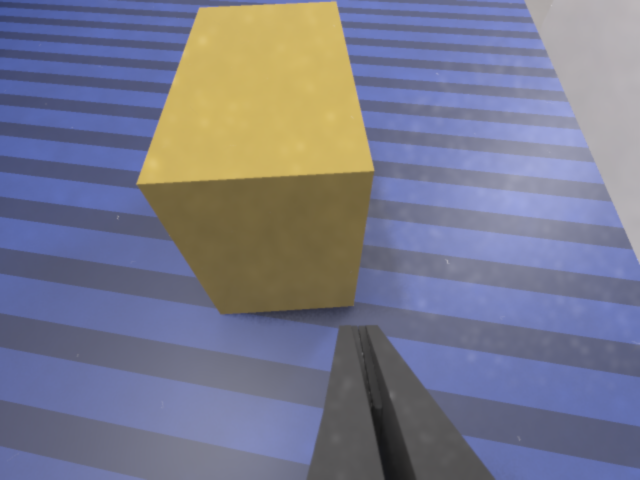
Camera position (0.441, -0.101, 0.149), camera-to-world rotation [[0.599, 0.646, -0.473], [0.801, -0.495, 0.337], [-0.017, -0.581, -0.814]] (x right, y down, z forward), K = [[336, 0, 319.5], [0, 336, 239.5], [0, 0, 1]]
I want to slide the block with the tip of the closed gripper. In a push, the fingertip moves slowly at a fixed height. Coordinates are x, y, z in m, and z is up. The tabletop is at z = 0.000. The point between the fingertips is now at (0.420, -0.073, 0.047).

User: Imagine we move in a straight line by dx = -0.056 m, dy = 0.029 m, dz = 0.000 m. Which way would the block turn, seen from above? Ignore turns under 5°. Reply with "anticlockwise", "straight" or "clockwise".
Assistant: anticlockwise
